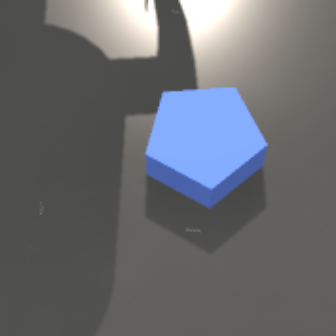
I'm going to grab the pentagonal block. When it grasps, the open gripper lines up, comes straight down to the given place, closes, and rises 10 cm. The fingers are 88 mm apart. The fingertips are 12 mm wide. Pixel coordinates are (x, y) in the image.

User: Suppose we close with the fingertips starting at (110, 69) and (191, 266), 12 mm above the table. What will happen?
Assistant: A finger catches its edge, and pushes it aside.
